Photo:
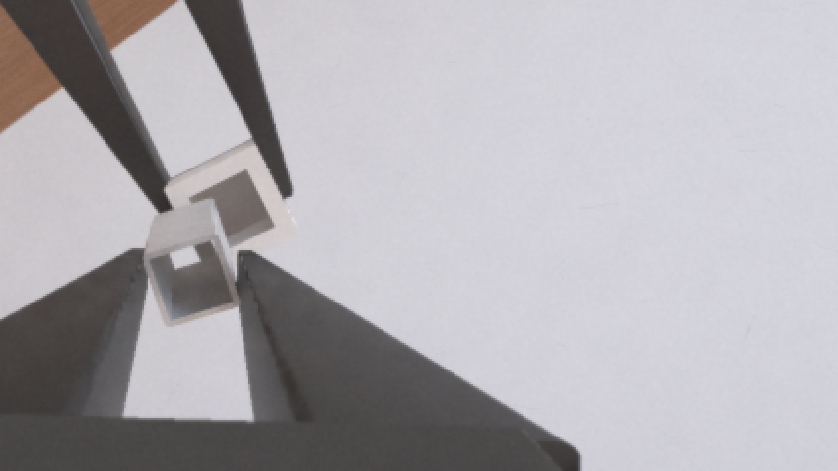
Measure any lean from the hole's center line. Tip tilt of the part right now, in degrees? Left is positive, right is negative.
+3°

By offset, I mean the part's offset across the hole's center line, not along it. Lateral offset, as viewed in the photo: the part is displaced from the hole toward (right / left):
Left

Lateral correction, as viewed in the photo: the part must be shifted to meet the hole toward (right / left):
Right

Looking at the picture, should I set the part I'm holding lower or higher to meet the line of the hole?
higher

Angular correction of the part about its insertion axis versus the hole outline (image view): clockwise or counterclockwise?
counterclockwise

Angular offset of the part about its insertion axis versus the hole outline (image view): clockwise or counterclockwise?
clockwise

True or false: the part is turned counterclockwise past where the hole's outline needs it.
False

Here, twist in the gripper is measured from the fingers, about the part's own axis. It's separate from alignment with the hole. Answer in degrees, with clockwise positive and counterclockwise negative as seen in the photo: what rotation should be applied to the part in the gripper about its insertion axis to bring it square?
+19°
